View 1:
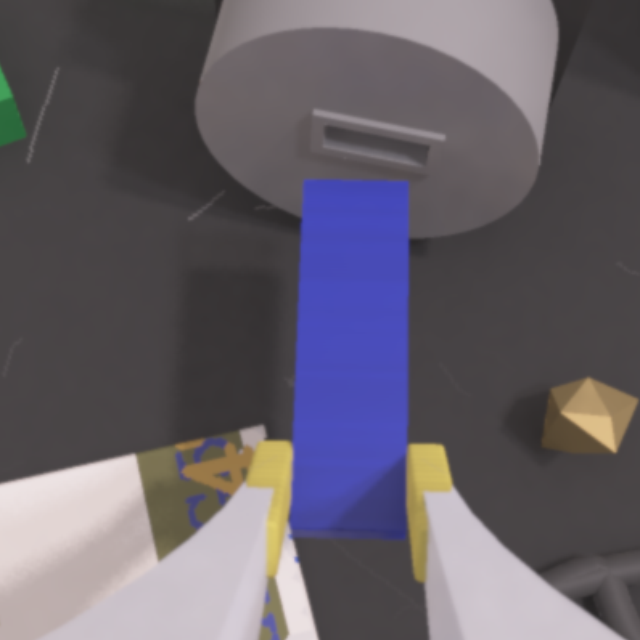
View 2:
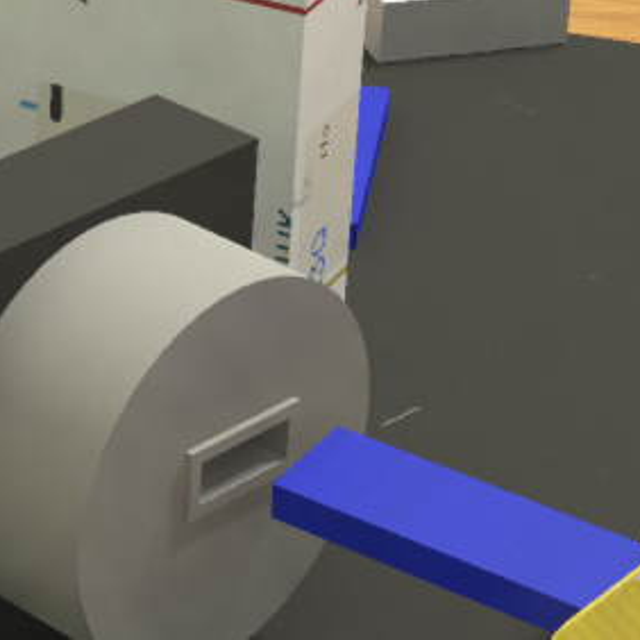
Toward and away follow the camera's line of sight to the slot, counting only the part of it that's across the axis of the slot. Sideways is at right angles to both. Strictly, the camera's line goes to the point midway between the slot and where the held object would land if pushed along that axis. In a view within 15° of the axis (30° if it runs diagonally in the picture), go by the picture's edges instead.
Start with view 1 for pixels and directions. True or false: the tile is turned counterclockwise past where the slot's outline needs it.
True

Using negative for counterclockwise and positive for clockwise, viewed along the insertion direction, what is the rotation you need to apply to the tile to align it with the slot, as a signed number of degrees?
+3.6°

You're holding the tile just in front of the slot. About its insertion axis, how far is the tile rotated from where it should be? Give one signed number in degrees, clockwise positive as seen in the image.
-3.6°

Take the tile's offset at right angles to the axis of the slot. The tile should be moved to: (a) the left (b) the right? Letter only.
b

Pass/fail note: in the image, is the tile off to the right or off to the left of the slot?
Off to the left

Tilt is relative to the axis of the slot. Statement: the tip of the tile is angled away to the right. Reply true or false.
false

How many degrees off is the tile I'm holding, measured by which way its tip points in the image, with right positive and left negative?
-9.7°

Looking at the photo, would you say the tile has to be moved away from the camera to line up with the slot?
Yes
